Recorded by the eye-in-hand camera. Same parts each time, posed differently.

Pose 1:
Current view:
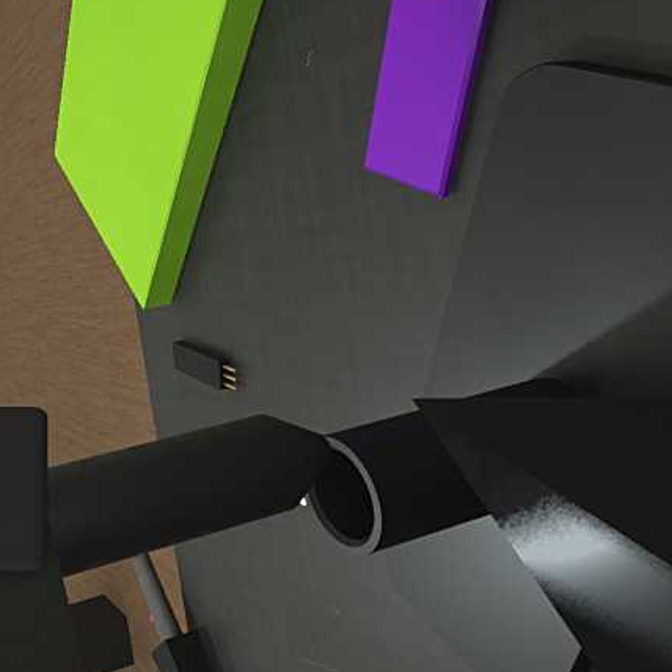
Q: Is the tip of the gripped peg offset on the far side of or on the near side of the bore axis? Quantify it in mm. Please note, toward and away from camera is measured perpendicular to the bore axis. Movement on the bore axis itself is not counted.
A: 11 mm to the near side
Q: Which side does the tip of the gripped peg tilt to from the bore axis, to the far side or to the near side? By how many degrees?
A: 0 deg
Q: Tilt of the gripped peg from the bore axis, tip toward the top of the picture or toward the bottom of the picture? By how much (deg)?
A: 0 deg
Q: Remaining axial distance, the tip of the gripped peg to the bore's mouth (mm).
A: 7 mm

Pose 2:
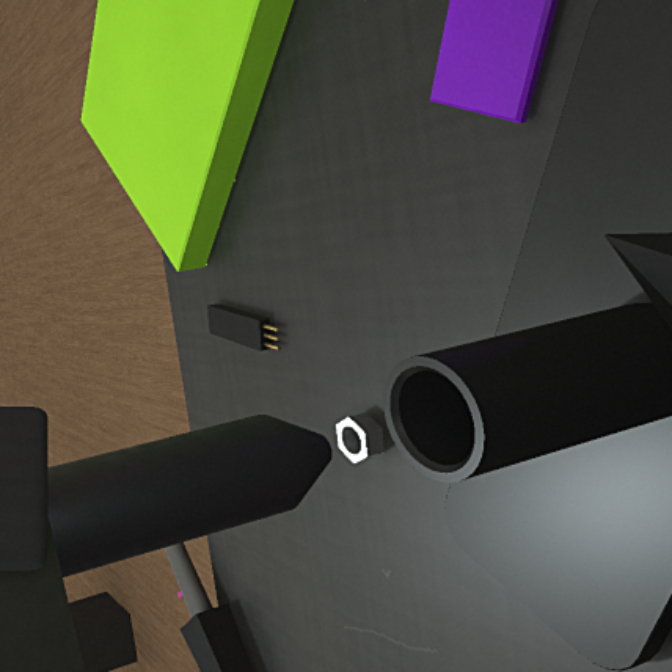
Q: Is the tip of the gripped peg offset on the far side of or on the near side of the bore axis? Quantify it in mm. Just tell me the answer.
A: 0 mm
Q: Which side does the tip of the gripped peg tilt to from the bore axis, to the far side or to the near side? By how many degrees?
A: 0 deg
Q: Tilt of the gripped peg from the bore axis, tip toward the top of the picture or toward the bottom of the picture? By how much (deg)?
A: 0 deg
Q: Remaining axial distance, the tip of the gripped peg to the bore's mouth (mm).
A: 16 mm
